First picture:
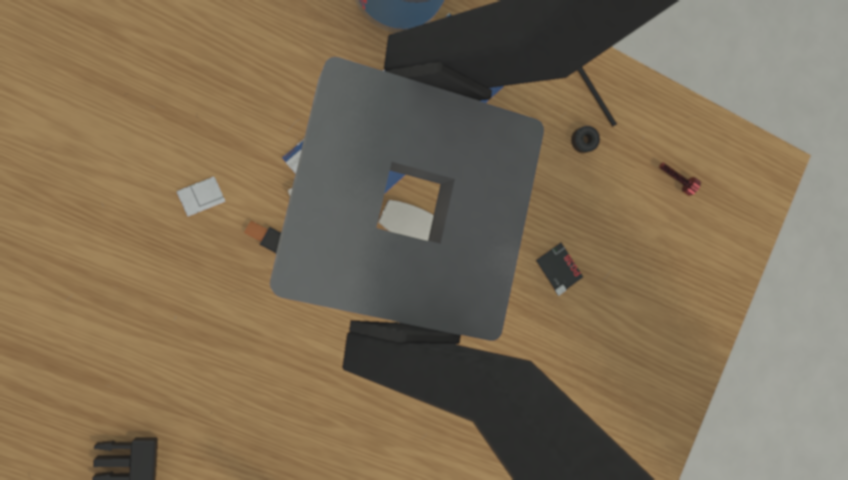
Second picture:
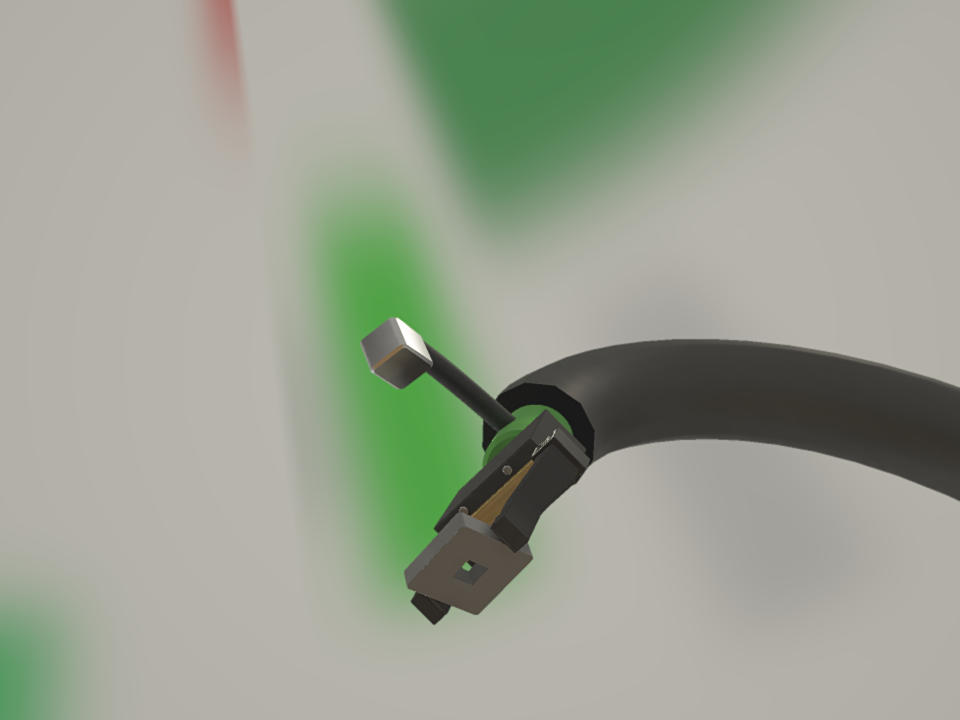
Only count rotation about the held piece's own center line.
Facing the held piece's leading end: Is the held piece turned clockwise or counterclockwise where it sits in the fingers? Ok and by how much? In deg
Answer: counterclockwise, 5.1°
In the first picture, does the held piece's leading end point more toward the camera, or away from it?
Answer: away
